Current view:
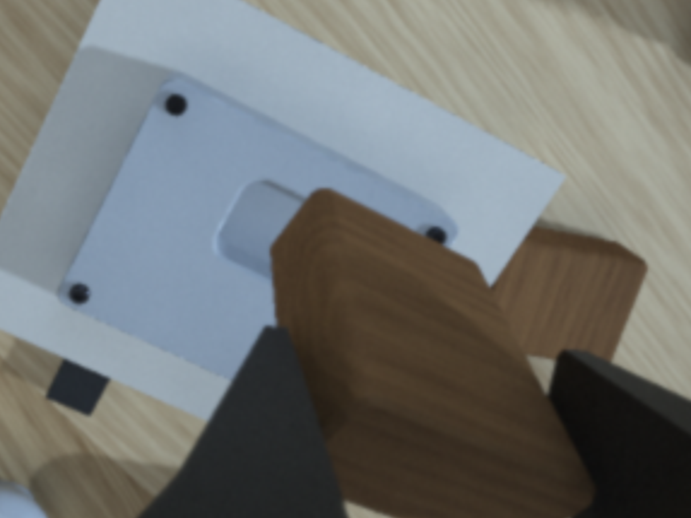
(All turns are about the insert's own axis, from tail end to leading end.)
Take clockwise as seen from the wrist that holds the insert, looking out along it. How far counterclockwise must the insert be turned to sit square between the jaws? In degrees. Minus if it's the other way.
25
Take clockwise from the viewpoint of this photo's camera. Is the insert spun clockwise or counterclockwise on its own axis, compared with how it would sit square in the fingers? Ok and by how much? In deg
clockwise, 25°
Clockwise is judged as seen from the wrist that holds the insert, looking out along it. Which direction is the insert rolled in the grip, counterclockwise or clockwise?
clockwise
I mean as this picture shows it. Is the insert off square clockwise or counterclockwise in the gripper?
clockwise
